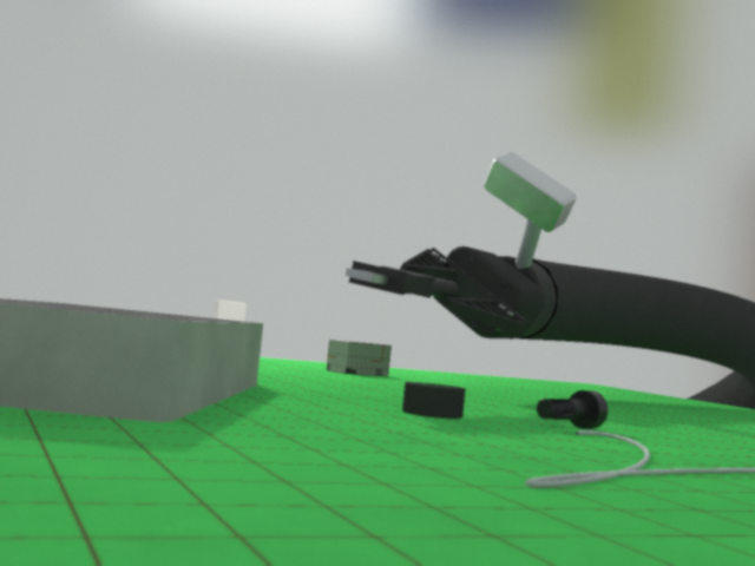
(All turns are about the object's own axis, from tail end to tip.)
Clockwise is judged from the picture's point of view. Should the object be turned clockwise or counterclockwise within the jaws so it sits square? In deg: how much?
clockwise, 24°
